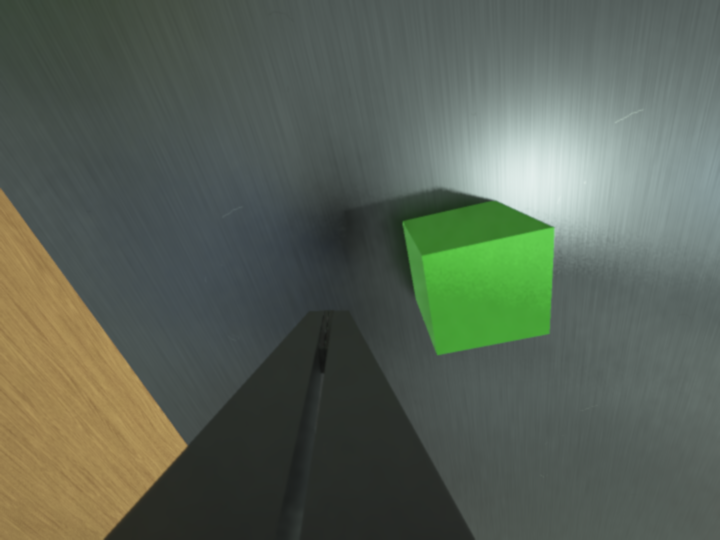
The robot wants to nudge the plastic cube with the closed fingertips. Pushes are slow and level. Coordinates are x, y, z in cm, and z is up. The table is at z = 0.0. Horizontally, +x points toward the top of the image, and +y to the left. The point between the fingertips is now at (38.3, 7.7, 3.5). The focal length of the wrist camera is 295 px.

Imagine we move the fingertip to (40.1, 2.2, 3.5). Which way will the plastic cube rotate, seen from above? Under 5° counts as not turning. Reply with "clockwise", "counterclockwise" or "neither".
clockwise
